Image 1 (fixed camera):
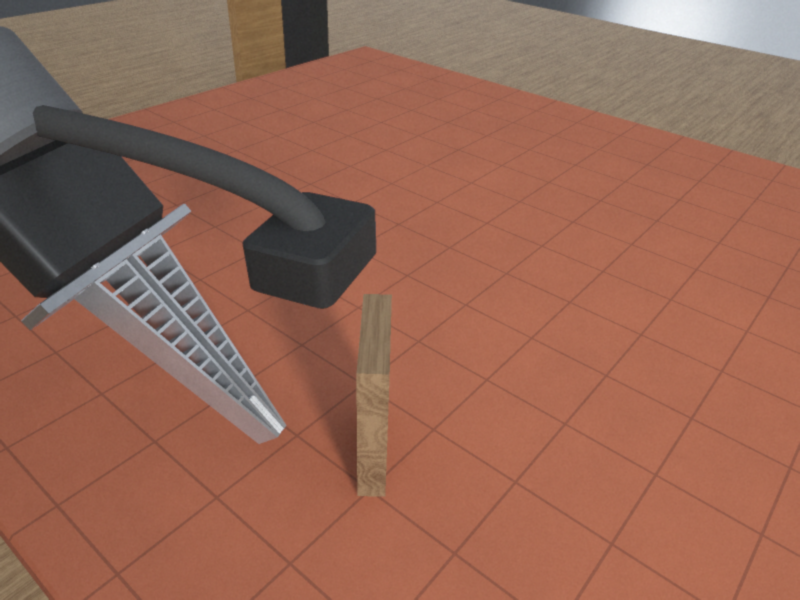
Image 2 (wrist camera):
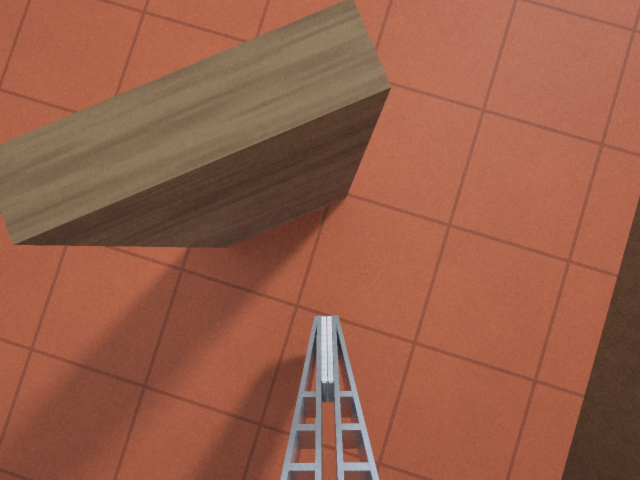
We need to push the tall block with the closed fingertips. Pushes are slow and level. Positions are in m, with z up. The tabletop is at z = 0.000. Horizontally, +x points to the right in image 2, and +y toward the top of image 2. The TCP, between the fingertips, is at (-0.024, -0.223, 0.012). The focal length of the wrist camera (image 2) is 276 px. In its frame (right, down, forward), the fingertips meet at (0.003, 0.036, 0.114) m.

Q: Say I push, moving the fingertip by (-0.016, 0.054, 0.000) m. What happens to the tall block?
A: It slides, and turns counterclockwise by about 25° (seen from above).

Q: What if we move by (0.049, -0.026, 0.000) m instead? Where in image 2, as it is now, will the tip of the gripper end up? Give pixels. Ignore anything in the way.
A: (447, 393)

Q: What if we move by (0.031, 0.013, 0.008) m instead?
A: (407, 300)

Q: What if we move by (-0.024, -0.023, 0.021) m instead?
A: (254, 416)
